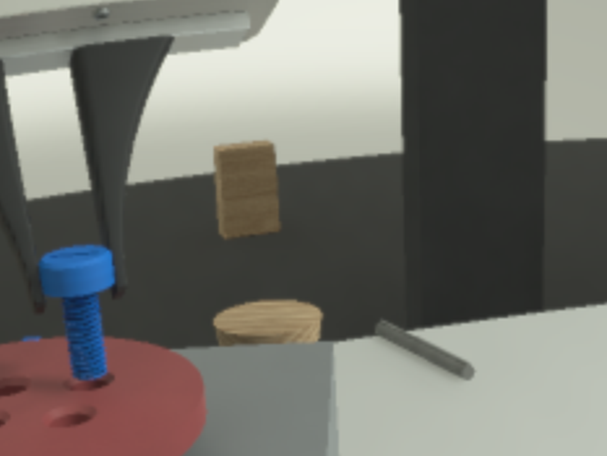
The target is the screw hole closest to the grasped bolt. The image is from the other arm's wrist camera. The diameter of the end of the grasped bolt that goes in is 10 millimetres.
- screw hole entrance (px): (88, 381)
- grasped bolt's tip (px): (89, 373)
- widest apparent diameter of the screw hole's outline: 40 px
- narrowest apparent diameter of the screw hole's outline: 14 px
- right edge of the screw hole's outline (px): (108, 377)
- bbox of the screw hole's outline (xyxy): [68, 373, 108, 388]
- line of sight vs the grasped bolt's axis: 70 degrees
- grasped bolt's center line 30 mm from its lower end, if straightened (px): (75, 265)
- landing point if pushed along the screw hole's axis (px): (91, 386)
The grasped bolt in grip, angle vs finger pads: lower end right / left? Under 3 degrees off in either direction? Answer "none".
none
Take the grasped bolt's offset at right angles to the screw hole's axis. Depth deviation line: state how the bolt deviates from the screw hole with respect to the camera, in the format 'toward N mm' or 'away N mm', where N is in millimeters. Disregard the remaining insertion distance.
toward 4.1 mm
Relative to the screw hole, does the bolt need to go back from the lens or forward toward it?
Back from the lens, 4.1 mm.
